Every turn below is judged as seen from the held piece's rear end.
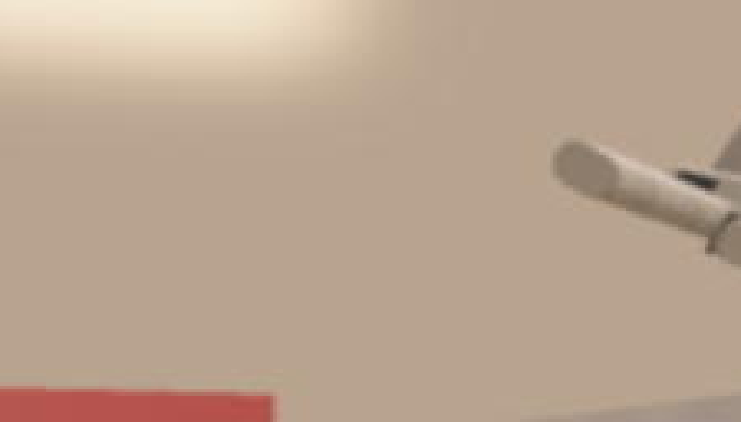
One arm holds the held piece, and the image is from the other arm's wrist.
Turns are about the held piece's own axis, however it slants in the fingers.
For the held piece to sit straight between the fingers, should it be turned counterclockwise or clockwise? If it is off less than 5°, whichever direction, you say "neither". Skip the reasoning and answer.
Counterclockwise
